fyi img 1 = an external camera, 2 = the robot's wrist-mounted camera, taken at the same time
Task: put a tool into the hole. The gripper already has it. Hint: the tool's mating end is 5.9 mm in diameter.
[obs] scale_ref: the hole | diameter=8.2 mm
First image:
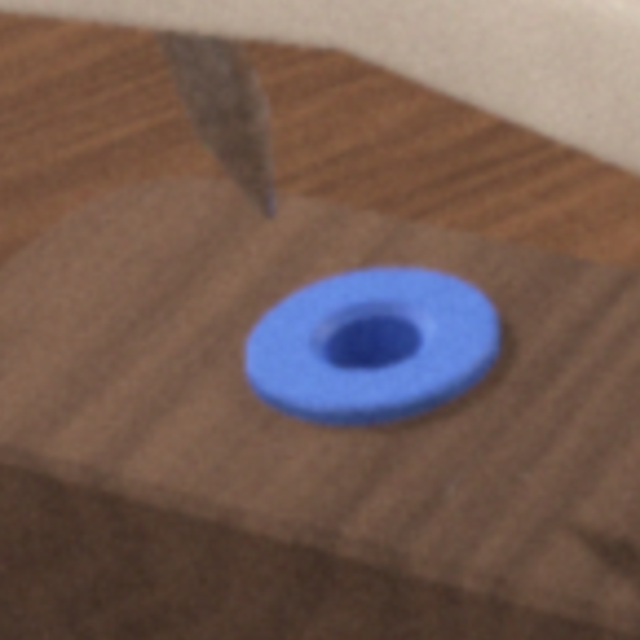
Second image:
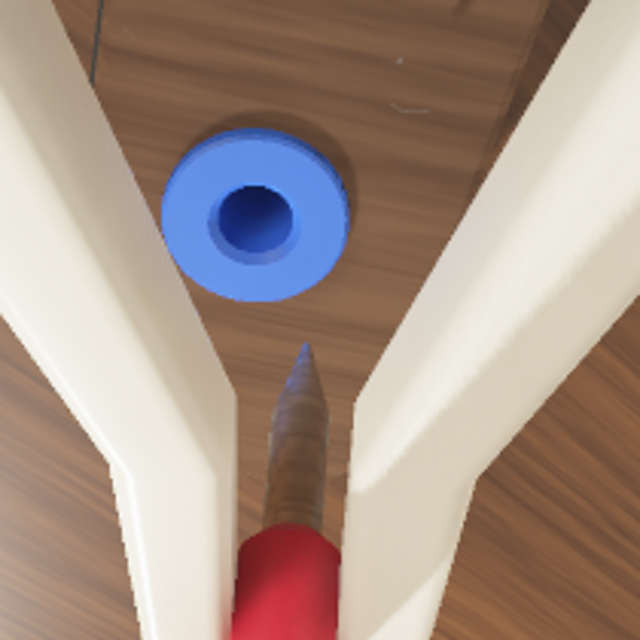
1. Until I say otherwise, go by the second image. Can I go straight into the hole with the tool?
No. Swing the tool's tail end 14 deg to the near side, pivoting on its leading end. Shift the tool 6.5 mm left and 3.8 mm to the near side. Then push it straight in.
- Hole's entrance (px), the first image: (372, 334)
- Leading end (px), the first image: (271, 218)
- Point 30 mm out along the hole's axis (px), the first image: (327, 10)
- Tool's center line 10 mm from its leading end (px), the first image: (226, 106)
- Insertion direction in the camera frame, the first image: [0.04, 0.90, 0.44]
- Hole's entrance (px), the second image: (254, 225)
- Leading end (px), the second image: (306, 346)
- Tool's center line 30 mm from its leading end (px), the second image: (286, 603)
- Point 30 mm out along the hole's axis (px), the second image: (235, 412)
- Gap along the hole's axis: 14.7 mm
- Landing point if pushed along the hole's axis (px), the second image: (311, 259)
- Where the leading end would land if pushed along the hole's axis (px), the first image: (295, 375)
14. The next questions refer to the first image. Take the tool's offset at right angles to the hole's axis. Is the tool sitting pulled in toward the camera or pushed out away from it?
Pulled in toward the camera, 3.9 mm.
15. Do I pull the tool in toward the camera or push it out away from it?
Push it out away from the camera, 3.9 mm.
